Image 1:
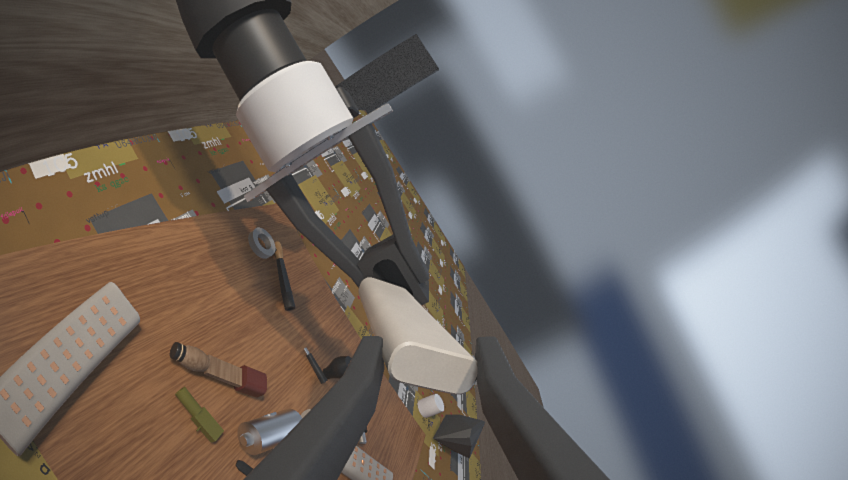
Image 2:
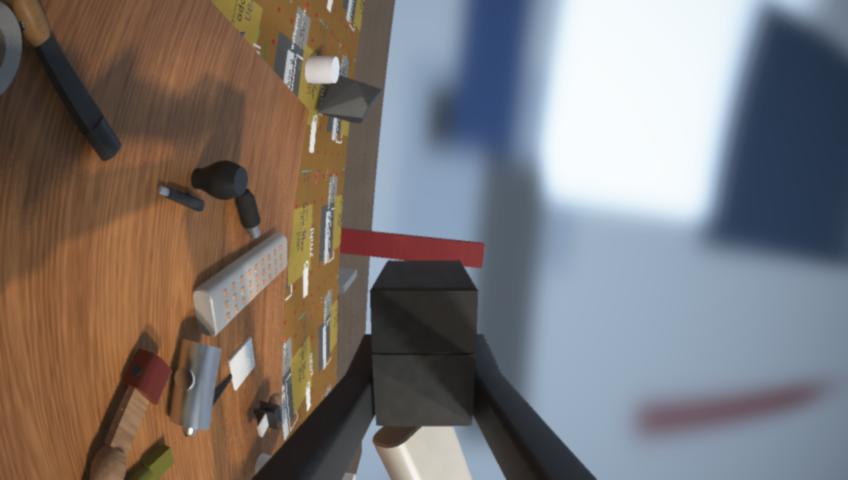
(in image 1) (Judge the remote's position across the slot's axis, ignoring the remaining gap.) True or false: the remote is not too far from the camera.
False
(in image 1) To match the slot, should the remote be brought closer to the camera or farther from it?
Closer
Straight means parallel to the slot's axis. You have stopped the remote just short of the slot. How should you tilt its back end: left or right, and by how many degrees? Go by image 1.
Left, 12°
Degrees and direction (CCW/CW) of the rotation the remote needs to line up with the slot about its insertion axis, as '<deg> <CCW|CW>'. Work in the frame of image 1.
39 CW
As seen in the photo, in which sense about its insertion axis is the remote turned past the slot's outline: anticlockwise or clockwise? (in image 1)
anticlockwise
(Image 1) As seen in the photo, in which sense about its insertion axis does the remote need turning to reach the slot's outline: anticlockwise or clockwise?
clockwise
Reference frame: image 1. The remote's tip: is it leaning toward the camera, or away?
away
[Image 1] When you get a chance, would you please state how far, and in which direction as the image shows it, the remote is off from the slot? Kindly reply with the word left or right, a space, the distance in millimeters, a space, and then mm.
left 4 mm
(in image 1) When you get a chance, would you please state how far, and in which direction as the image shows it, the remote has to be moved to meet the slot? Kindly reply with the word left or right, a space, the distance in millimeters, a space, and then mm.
right 4 mm
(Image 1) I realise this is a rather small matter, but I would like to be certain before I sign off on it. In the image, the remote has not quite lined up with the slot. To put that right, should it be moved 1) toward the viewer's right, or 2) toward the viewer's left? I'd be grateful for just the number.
1
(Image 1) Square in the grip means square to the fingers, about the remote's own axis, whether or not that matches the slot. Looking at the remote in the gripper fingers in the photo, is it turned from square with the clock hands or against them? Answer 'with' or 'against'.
with
